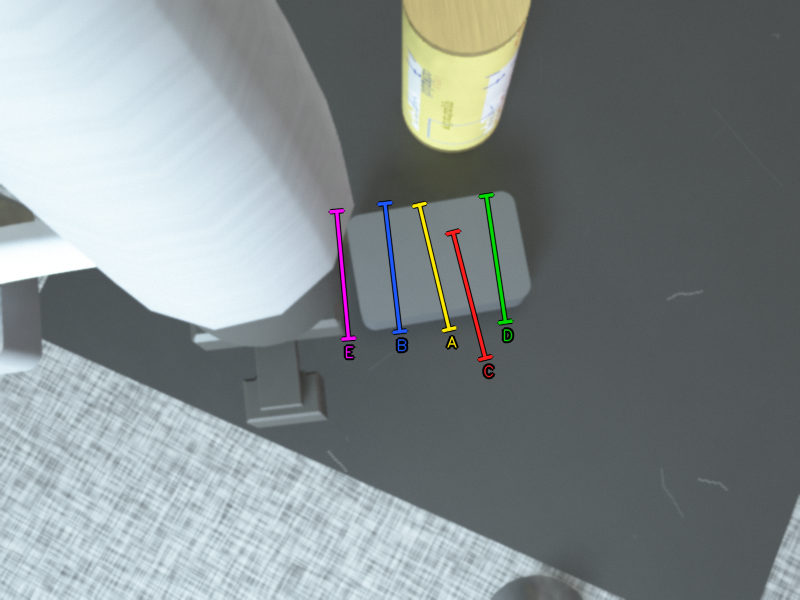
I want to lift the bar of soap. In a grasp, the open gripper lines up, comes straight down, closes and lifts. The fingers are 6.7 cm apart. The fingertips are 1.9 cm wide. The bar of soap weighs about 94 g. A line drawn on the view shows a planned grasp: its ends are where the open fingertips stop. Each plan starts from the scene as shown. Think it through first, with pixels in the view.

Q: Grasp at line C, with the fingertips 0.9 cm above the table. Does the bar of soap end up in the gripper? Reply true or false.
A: Open fingertips: (453, 232) and (485, 358)
Way in: a finger hits the bar of soap at (467, 220).
Answer: false

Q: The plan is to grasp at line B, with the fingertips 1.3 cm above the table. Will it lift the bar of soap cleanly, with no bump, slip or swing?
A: Open fingertips: (384, 203) and (399, 331)
Way in: clear.
The fingers overlap it by 1.2 cm from their tips.
Width at the pads: 5.5 cm
Once gripped, the pads press on it head-on.
Weight: about 94 g
Center of mass: (437, 261), 2.3 cm horizontally from the middle of where it's gripped
The pads can hold that.
Answer: Yes.

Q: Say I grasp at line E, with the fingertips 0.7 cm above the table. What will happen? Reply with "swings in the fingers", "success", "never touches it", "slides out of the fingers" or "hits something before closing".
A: Open fingertips: (336, 211) and (348, 338)
Way in: clear.
The fingers overlap it by 1.8 cm from their tips.
They meet a corner or a slope.
That's too steep for friction to hold.
Answer: slides out of the fingers
